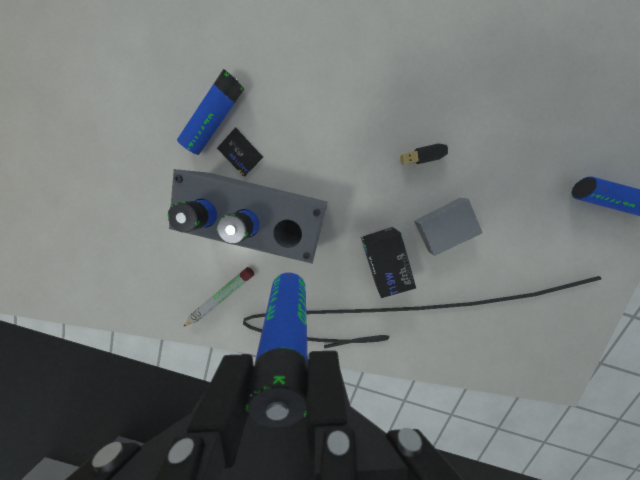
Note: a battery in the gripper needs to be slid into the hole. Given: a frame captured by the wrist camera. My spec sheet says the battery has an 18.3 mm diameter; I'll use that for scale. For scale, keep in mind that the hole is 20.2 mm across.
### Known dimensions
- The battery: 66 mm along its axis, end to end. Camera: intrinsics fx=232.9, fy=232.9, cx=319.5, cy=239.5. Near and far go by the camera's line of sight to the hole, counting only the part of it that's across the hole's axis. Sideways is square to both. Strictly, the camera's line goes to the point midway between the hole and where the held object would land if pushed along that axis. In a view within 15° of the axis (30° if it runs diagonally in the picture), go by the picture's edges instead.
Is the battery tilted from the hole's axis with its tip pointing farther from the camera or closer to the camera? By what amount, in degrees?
3° closer

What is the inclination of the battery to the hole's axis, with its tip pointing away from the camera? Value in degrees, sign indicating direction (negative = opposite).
-3

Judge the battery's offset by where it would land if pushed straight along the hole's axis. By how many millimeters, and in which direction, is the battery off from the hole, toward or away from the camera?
14.2 mm away from the camera

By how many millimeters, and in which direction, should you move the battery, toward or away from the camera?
14.2 mm toward the camera

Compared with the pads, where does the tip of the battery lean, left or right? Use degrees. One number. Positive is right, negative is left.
-3
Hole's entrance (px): (287, 233)
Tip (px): (288, 286)
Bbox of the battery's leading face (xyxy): [272, 272, 305, 300]
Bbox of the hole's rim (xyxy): [273, 219, 302, 247]
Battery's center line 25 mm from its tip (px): (286, 316)
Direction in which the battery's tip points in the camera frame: [-0.07, -0.35, 0.93]
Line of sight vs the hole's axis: 16°

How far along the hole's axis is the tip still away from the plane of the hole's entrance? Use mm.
Unclear from this far: probably 34 to 52 mm. A closer look would help.
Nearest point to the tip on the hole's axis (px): (273, 249)
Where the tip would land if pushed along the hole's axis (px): (299, 263)
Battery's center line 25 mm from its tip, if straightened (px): (278, 310)
